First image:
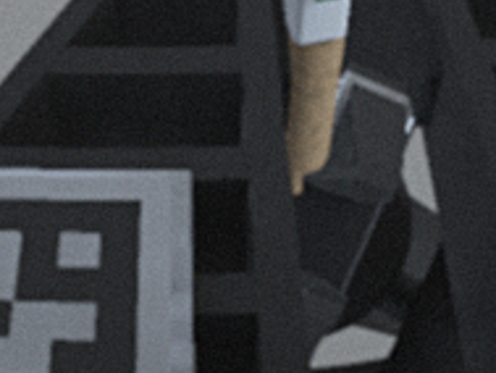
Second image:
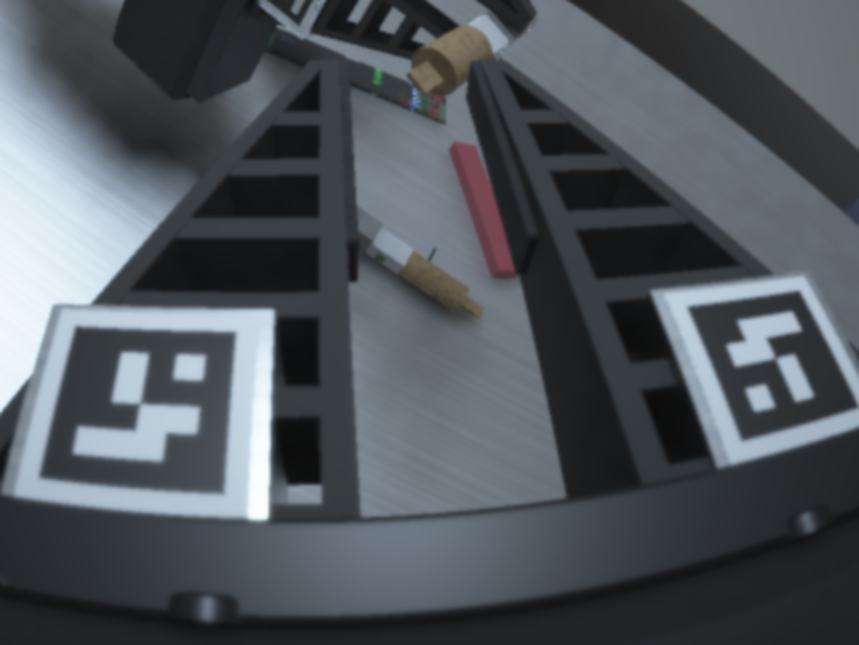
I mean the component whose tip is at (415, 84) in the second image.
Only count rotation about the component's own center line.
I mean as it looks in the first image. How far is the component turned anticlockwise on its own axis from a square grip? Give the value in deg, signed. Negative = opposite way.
12.1

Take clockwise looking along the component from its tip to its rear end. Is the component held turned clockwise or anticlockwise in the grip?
Clockwise

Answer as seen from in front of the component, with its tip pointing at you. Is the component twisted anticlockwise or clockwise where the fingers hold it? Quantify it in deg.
Clockwise, 12.1°

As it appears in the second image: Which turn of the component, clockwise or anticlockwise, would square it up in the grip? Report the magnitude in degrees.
Anticlockwise, 12.1°
